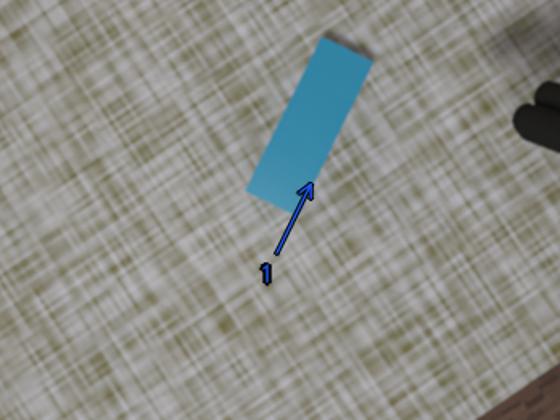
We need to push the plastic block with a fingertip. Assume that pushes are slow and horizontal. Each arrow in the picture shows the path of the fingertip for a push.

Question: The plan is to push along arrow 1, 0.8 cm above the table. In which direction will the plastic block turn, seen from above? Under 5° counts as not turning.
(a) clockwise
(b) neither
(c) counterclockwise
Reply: c
